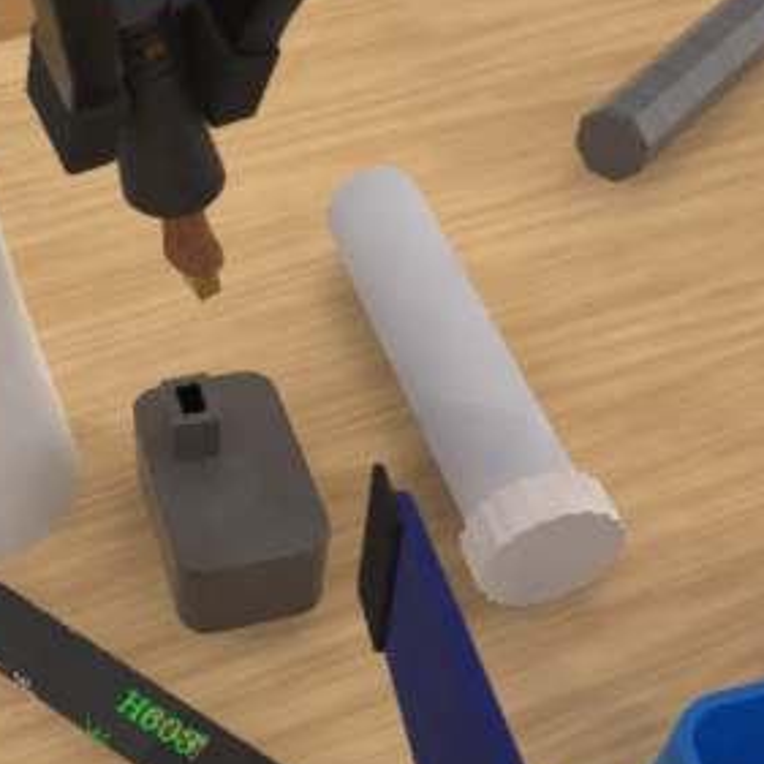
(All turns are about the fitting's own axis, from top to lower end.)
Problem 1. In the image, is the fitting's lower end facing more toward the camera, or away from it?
Away
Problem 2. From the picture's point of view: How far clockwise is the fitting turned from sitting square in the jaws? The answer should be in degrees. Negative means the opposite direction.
0.3
